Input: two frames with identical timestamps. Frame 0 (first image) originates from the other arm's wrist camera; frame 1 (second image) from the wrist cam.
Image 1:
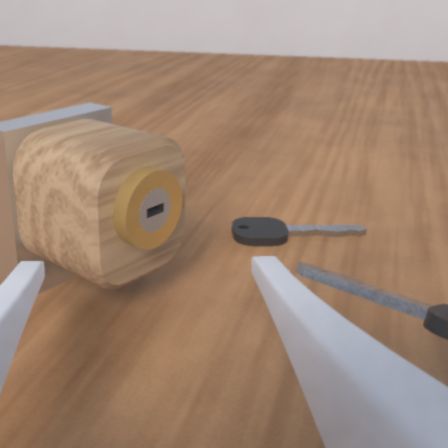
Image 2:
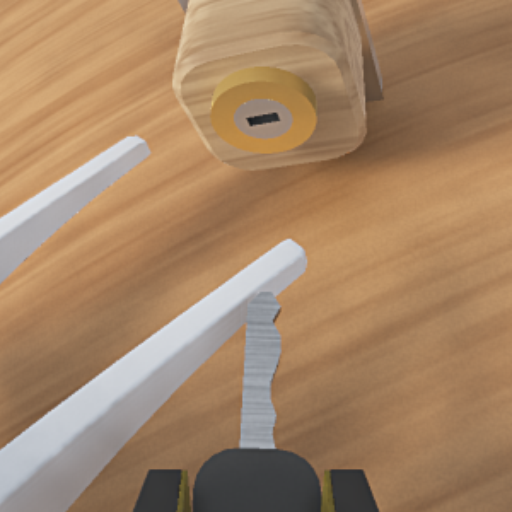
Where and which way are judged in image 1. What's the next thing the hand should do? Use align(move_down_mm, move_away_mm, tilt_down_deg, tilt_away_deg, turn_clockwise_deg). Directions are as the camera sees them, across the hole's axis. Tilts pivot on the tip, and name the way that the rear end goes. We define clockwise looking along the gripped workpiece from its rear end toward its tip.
align(-1.4, -3.0, 0, -1, -18)
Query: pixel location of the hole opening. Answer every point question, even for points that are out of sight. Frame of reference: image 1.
(155, 210)
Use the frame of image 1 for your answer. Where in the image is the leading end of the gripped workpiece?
(299, 267)
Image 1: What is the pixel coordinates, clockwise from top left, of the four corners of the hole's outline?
(146, 209), (163, 202), (163, 211), (146, 218)
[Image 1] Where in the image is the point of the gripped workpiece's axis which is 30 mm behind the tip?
(432, 313)
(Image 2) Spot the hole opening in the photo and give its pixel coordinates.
(263, 119)
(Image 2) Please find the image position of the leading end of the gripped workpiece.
(266, 294)
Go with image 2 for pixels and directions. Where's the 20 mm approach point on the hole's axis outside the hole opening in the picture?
(258, 188)
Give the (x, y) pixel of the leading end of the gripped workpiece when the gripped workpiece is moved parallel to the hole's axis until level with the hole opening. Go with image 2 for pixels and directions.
(275, 126)
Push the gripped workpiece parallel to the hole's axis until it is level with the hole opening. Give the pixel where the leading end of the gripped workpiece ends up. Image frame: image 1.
(160, 217)
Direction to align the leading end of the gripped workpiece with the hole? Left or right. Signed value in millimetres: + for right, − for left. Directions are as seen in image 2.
-2.7
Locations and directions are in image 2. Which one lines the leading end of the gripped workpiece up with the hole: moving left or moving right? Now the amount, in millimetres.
Left, 2.7 mm
